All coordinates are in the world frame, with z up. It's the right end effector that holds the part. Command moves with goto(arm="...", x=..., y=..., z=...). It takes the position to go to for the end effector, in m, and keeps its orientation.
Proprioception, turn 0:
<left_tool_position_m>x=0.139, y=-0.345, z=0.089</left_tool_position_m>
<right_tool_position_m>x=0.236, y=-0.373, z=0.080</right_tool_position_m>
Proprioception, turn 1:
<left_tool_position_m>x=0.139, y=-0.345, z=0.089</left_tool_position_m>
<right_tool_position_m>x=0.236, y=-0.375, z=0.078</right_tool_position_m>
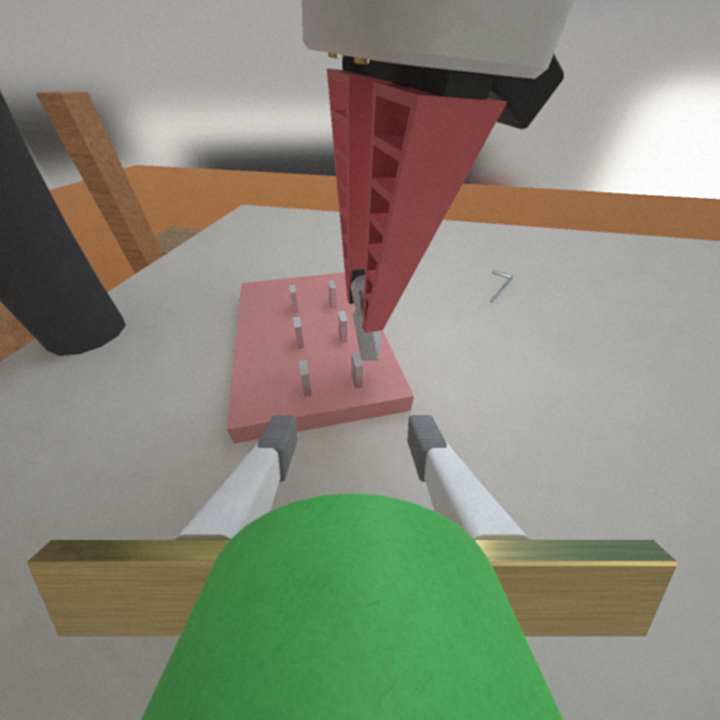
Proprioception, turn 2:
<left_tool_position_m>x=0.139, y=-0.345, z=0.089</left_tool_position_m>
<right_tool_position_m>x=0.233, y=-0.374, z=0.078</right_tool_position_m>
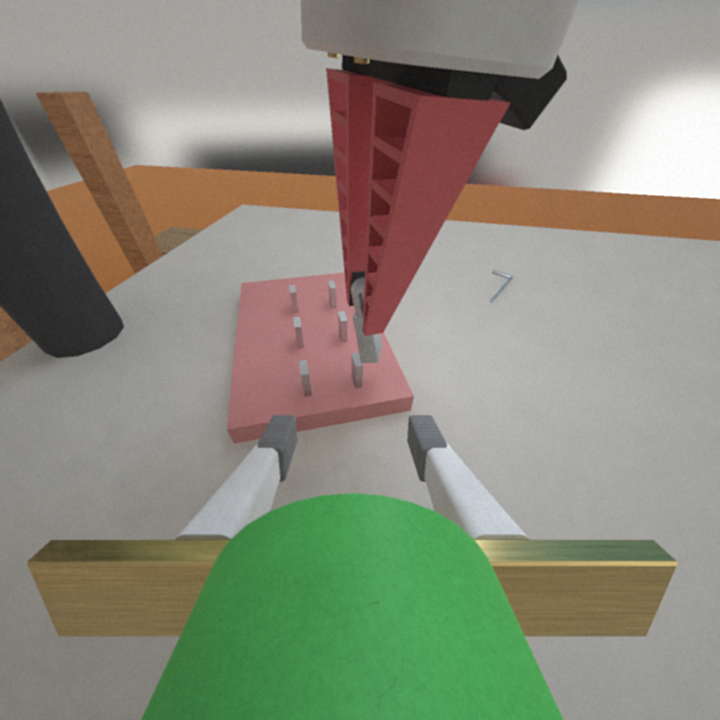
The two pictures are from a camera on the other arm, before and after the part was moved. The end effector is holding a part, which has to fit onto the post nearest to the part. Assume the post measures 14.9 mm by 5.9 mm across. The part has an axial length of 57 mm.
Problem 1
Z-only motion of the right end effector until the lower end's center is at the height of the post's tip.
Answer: goto(arm="right", x=0.233, y=-0.374, z=0.076)
